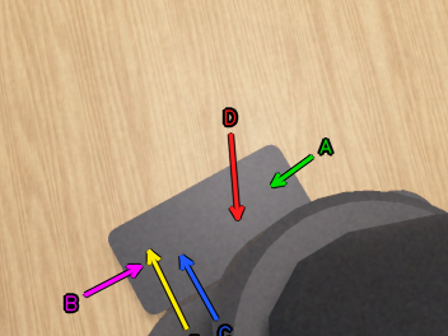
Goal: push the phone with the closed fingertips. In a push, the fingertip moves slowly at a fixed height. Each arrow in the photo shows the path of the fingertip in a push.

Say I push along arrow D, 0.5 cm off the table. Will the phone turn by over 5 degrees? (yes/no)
yes
